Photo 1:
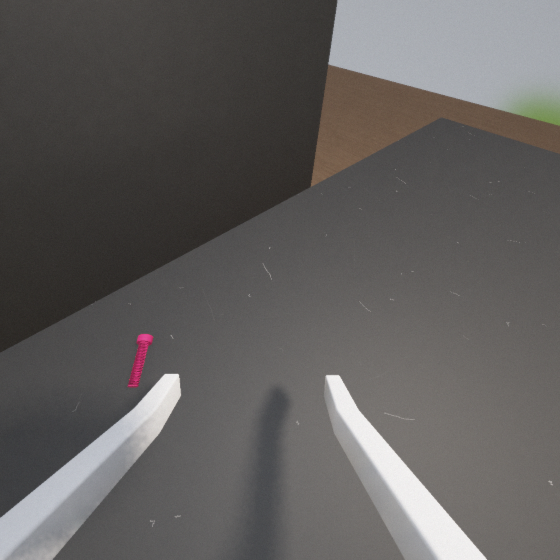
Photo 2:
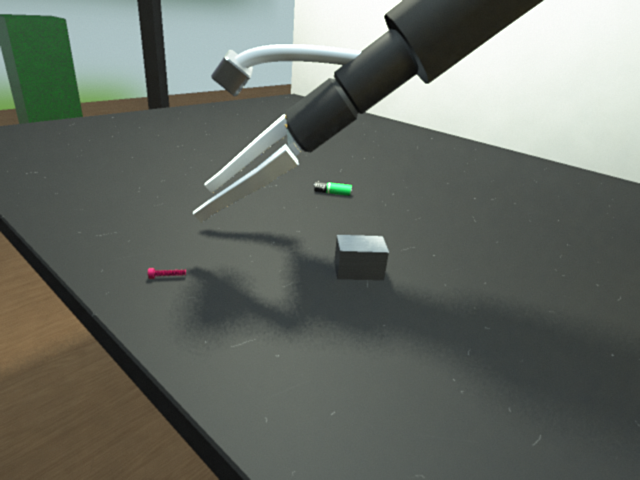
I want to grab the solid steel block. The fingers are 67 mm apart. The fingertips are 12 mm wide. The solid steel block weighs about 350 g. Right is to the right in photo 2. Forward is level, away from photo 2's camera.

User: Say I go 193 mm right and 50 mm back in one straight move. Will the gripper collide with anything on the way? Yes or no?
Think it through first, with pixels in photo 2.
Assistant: Path of the gripper's tip: (203, 201) to (398, 236)
Height above the table: 42 mm to 42 mm
Nothing is in the way.
Answer: No
